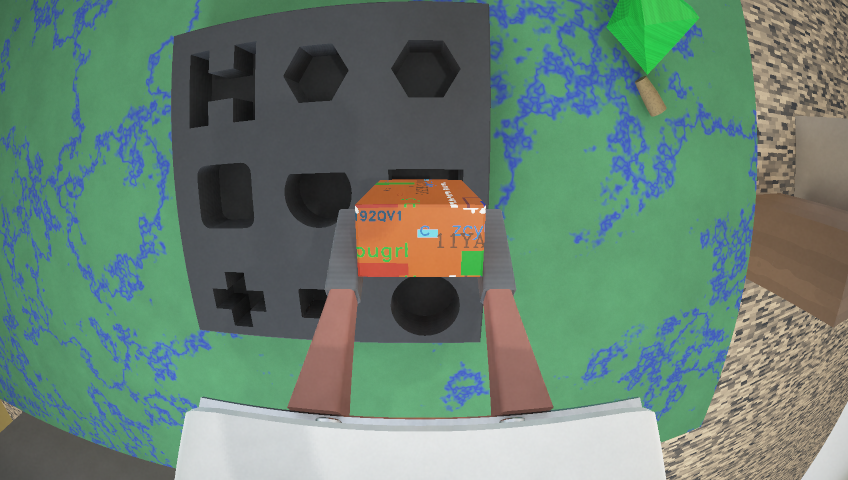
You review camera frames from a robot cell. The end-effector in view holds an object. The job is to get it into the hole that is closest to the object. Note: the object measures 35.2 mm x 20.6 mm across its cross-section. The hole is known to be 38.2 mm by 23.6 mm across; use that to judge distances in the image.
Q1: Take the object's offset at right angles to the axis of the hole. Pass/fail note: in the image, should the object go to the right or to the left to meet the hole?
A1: To the right

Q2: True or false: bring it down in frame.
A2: False
